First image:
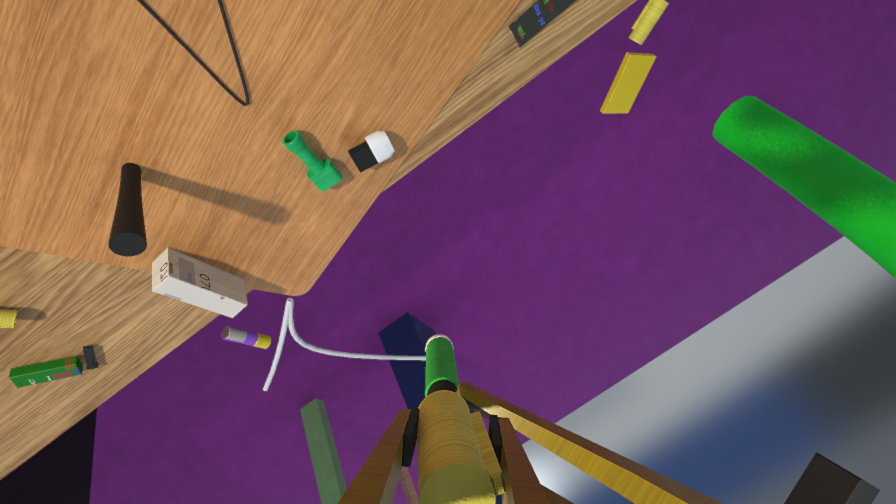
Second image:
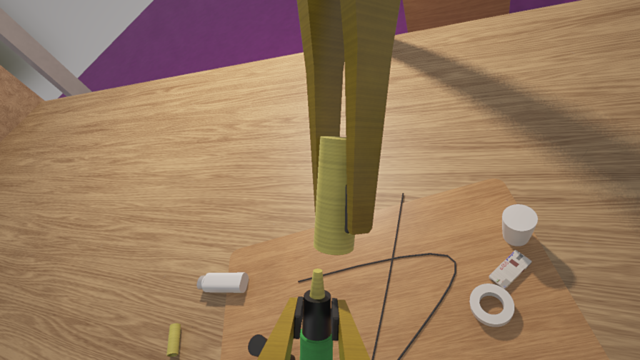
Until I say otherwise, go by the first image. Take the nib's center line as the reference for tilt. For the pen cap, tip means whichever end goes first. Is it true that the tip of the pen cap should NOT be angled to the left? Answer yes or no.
yes
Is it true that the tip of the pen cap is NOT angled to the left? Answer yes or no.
no
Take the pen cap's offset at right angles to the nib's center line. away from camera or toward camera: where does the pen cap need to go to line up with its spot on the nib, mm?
away from camera, 6.7 mm
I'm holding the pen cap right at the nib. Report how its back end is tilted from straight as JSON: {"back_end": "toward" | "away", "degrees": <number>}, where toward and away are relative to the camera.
{"back_end": "toward", "degrees": 2}
